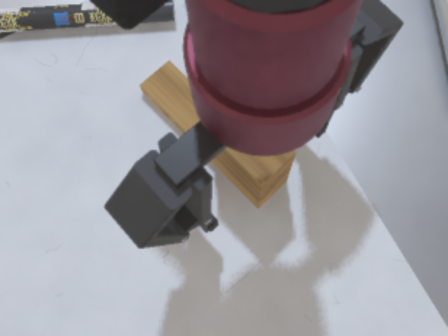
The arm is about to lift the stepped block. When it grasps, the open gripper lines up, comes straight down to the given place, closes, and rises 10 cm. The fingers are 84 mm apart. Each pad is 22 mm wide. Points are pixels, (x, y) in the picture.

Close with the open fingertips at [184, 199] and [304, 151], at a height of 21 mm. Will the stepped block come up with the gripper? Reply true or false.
true
